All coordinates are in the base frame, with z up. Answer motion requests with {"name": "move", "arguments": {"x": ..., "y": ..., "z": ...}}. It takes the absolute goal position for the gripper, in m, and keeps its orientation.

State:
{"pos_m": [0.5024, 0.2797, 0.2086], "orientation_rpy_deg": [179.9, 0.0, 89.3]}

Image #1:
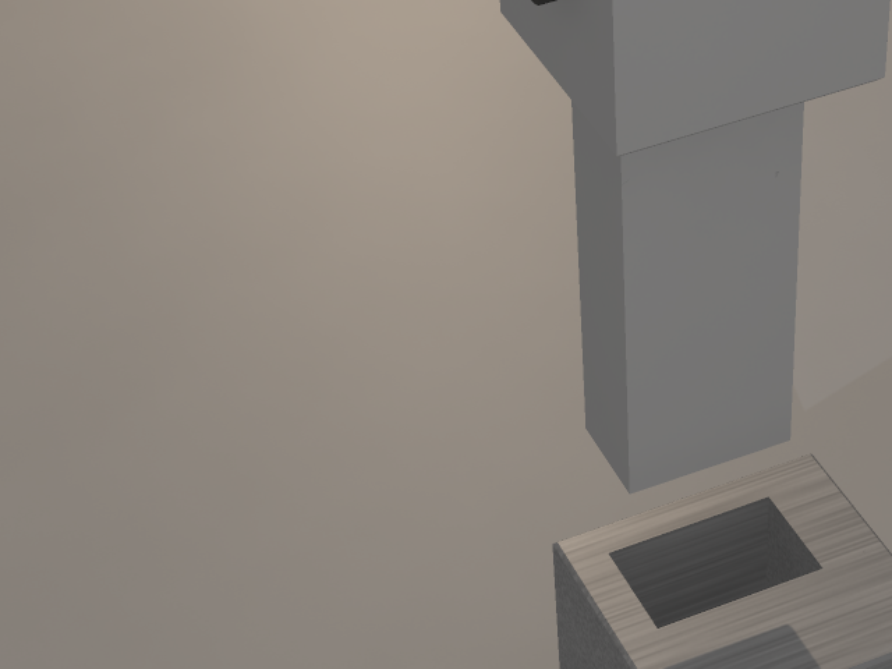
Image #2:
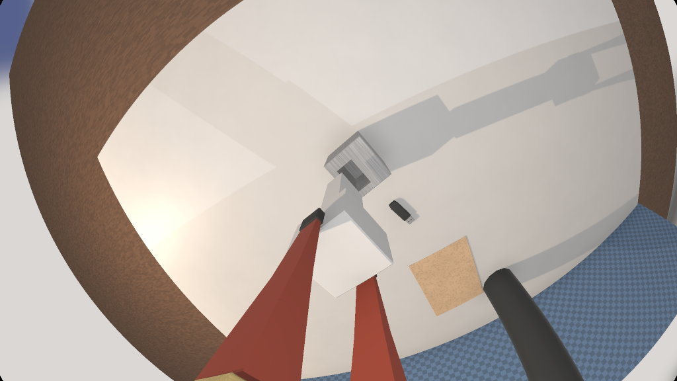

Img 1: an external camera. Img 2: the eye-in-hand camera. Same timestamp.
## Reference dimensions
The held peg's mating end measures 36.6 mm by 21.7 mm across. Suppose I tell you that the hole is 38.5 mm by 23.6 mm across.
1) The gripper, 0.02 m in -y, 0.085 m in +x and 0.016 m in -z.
{"name": "move", "arguments": {"x": 0.5874, "y": 0.2597, "z": 0.1926}}
